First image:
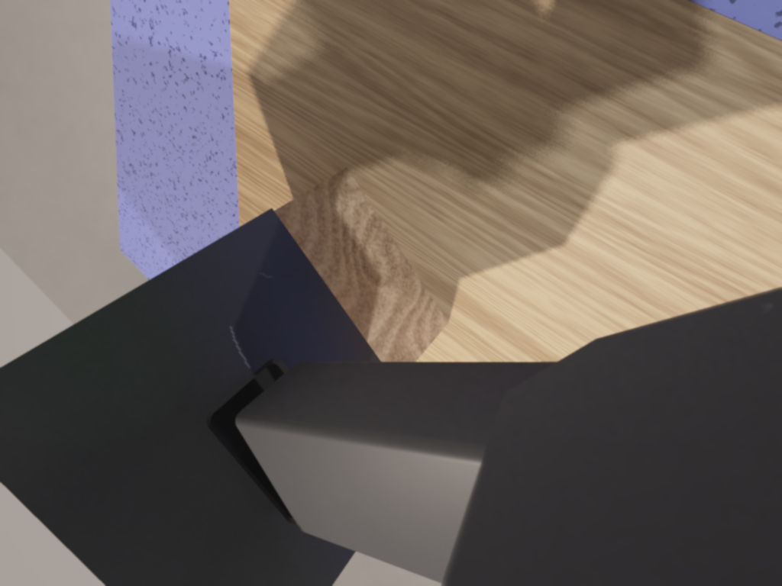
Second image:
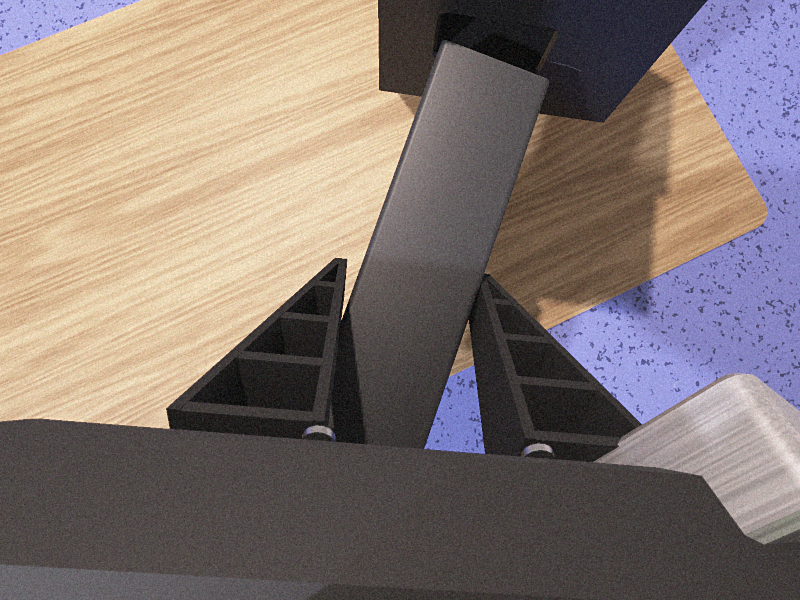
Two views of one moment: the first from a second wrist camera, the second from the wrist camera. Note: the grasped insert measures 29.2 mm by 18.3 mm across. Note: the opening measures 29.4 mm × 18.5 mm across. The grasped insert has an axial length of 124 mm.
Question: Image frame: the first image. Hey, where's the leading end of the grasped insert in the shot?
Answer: [303, 445]
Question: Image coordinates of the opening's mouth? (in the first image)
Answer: [285, 439]
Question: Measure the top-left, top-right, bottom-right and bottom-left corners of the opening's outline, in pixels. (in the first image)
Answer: [208, 419], [275, 359], [350, 455], [295, 522]
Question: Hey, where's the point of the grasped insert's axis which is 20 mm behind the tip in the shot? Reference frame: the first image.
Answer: [376, 458]
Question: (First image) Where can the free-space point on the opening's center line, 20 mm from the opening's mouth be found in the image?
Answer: [333, 441]
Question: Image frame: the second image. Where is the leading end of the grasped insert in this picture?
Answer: [488, 76]
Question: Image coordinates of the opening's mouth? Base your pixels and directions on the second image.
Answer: [491, 45]
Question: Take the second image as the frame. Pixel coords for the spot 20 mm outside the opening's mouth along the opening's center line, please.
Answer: [483, 113]
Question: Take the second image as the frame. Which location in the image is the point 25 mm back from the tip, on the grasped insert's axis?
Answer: [458, 162]
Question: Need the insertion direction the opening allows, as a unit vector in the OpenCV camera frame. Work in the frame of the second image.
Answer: [0.14, -0.98, 0.16]
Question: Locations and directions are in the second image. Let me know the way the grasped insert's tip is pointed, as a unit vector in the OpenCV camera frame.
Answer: [0.33, -0.94, 0.07]
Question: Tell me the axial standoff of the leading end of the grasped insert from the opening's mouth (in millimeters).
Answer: 10
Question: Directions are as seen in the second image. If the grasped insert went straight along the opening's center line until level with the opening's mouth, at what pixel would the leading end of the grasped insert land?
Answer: [492, 42]
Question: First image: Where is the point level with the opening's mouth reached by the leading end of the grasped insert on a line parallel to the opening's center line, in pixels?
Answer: [281, 443]
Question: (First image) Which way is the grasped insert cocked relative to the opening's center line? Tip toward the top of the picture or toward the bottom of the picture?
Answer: up
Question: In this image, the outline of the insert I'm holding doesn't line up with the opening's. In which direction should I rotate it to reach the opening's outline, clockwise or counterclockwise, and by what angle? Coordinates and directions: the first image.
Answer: Counterclockwise, 4°.
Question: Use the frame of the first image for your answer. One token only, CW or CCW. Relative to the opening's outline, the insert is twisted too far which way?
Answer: CW
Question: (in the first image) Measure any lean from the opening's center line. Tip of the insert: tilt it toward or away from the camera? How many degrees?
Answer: Away, 12°
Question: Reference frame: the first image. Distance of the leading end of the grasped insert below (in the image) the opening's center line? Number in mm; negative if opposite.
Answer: +1
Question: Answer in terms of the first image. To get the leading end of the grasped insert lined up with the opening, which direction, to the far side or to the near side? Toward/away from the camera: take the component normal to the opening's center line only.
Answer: far side
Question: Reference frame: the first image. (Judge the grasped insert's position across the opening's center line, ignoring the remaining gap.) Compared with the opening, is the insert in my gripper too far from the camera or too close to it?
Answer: It's too close to the camera.
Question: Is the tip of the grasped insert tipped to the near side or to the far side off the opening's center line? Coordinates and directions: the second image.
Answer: near side
